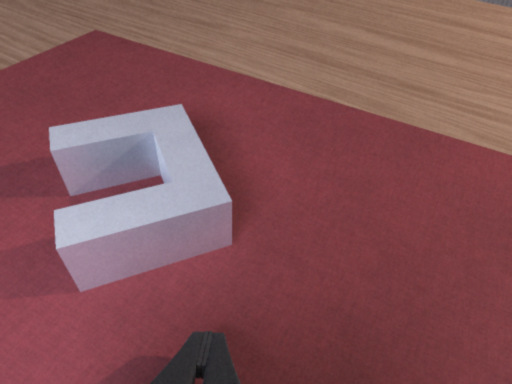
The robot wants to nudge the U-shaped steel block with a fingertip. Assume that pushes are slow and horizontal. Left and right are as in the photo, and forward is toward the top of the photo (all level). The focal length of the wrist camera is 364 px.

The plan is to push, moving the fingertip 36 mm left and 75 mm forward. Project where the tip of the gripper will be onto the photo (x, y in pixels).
(155, 202)

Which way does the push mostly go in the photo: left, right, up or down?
up

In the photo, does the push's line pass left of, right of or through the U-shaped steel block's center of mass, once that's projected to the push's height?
Through it

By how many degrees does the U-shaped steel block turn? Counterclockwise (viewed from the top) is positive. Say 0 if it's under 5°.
0

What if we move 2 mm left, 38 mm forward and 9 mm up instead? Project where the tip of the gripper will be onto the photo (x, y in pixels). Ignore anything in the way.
(211, 248)

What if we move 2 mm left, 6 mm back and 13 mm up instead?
(200, 336)

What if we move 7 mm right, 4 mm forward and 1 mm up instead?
(227, 326)
